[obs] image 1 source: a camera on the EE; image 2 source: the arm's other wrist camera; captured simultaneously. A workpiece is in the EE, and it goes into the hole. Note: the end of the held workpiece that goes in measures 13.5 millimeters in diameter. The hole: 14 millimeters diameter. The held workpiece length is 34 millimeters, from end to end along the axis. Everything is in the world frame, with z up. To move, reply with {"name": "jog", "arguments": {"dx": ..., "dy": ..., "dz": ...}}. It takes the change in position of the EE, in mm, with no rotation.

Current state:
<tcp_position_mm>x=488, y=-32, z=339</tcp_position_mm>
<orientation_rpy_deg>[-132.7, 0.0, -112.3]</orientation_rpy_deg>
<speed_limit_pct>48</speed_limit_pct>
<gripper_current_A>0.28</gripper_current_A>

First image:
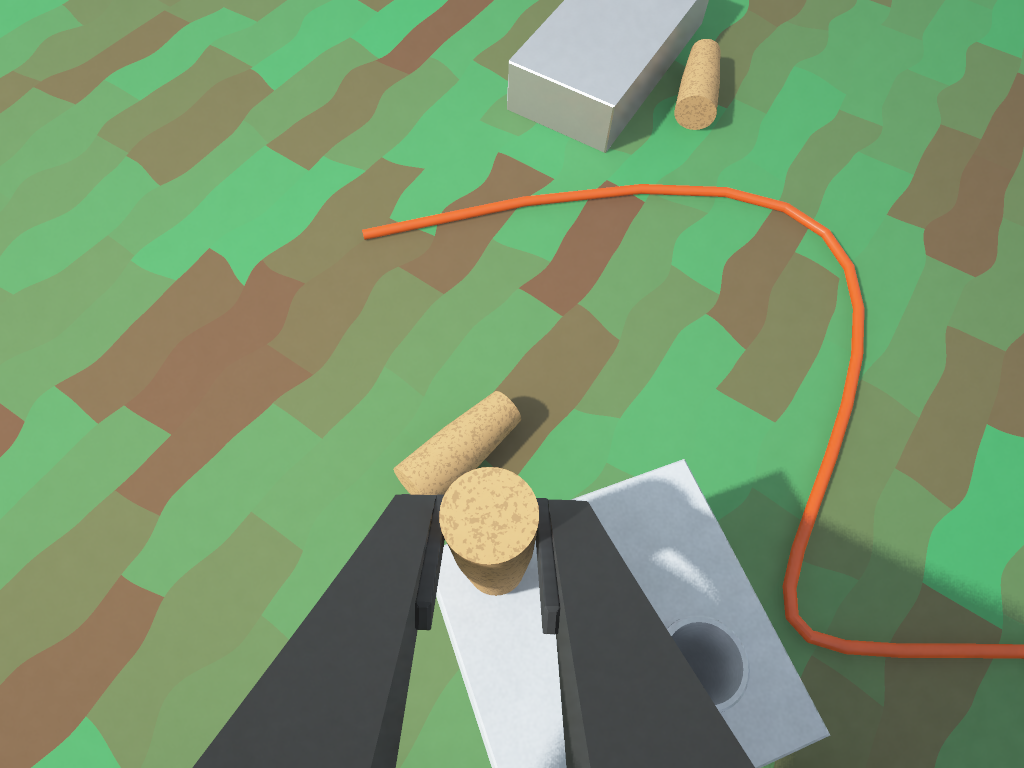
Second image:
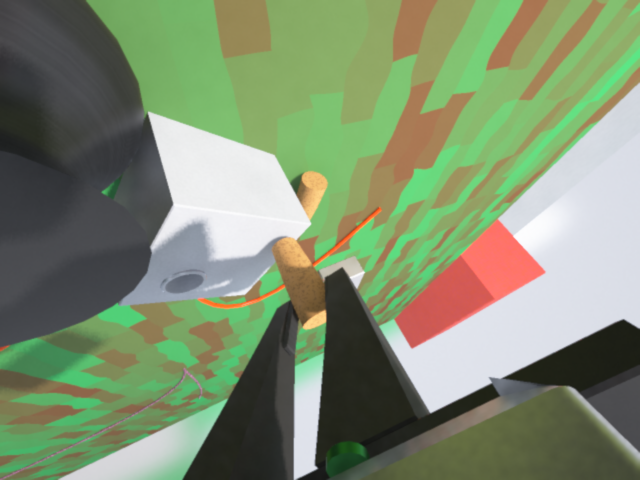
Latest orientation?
[-132.7, 0.0, -112.3]

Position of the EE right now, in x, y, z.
x=488, y=-32, z=339

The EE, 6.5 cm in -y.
{"name": "jog", "arguments": {"dx": 0, "dy": -65, "dz": 0}}
